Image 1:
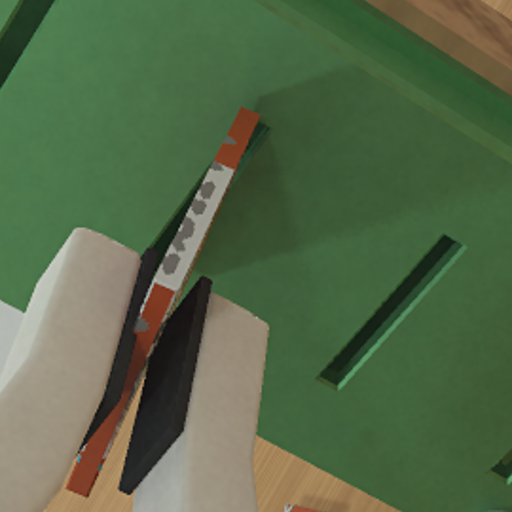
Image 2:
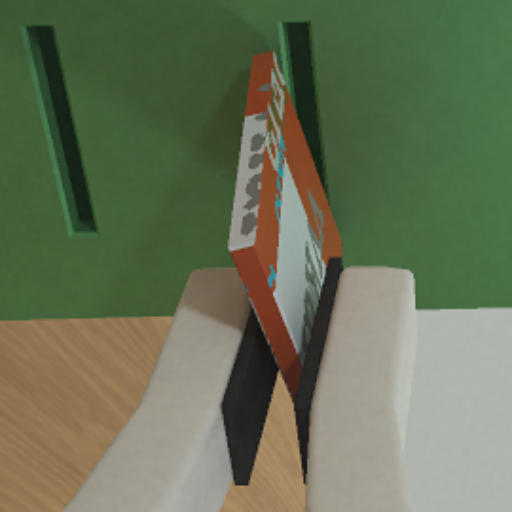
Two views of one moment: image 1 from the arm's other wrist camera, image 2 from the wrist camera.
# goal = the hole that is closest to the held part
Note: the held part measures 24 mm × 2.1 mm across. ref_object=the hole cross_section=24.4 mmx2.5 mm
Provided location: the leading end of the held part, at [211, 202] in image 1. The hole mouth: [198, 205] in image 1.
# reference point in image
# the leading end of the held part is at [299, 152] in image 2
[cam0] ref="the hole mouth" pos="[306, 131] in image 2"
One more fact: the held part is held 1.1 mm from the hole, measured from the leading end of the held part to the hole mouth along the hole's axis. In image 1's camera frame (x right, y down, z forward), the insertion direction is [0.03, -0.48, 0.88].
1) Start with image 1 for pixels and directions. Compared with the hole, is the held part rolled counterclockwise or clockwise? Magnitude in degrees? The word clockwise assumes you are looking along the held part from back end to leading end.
counterclockwise, 11°

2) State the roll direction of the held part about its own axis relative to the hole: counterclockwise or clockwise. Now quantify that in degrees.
counterclockwise, 11°

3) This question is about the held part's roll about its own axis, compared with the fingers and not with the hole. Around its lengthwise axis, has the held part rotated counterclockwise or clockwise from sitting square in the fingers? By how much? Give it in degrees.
counterclockwise, 11°

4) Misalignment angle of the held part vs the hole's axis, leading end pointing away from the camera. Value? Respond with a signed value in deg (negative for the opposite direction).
2

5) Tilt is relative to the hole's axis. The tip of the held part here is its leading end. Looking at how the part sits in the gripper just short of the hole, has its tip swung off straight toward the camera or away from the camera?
Its tip has swung 2° away from the camera.

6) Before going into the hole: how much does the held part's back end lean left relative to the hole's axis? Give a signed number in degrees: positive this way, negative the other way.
5

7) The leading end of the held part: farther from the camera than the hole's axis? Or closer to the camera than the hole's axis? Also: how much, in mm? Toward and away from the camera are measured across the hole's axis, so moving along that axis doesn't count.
closer, 1.6 mm

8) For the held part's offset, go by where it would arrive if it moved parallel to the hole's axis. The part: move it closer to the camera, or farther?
Farther
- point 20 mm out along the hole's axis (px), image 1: [162, 324]
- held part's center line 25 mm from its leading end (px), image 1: [143, 344]
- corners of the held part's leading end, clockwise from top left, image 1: [241, 105], [260, 114], [183, 291], [165, 284]
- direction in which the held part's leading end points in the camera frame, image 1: [0.11, -0.42, 0.90]
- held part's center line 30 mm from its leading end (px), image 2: [290, 346]
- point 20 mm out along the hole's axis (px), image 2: [278, 247]
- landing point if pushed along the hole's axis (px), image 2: [301, 147]
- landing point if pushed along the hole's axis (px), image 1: [212, 196]

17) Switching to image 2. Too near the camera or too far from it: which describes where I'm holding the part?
Too far from it.

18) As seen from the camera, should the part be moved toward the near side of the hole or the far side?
near
